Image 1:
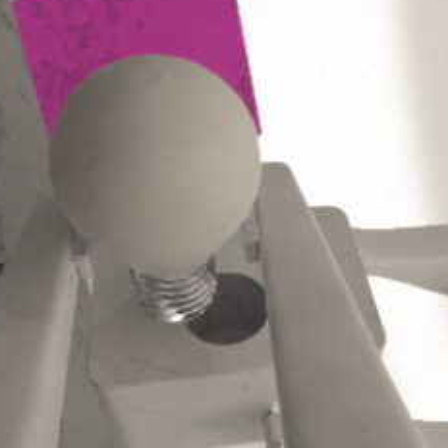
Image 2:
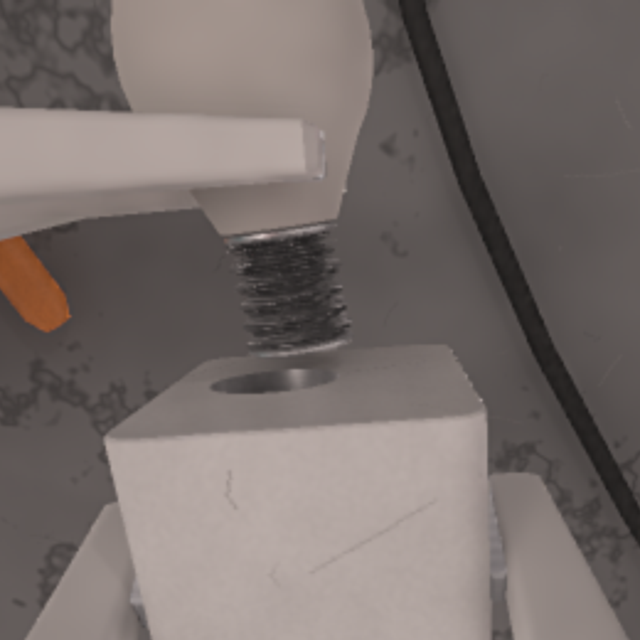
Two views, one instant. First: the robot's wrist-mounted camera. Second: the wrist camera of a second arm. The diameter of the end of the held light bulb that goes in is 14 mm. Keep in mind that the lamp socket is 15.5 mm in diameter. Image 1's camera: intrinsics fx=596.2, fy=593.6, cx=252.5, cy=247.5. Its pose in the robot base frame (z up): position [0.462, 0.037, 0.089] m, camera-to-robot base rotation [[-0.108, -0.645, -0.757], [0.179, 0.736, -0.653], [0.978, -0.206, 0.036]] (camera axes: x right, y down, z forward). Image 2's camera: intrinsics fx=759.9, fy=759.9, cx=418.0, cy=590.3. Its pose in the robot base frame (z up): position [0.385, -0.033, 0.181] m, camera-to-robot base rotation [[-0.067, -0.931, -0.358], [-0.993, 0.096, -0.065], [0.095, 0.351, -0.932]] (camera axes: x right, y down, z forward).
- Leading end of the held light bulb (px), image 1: [176, 290]
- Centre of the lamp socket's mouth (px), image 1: [225, 307]
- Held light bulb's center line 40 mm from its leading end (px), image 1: [149, 106]
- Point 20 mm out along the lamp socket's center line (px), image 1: [216, 228]
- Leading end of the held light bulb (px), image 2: [302, 346]
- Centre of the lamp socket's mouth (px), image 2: [275, 380]
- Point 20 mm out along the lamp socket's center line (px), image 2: [249, 192]
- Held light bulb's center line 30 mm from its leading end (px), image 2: [248, 65]
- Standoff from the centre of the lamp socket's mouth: 2.7 mm
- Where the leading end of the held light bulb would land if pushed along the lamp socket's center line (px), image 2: [304, 368]
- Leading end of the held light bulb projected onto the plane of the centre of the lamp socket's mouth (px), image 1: [178, 299]
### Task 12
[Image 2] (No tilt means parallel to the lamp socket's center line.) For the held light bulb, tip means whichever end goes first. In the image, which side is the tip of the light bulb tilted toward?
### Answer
Right
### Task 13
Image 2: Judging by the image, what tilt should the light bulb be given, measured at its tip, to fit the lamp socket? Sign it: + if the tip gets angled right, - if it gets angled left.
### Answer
-4°
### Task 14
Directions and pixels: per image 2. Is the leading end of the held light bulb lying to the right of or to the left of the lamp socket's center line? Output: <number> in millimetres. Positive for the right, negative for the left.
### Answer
3.8
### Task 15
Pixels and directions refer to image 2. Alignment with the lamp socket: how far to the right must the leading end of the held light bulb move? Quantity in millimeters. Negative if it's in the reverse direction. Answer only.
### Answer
-3.8
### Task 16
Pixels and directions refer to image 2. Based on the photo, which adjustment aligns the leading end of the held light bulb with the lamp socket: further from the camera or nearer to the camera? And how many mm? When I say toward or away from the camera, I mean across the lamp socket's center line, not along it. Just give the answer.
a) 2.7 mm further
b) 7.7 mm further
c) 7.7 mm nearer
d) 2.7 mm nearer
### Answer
c
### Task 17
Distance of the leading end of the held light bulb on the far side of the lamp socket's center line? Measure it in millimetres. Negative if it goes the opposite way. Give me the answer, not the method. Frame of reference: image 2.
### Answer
7.7
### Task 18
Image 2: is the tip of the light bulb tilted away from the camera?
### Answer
yes
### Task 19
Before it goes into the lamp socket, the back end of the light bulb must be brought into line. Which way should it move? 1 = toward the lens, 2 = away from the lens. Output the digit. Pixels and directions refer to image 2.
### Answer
2
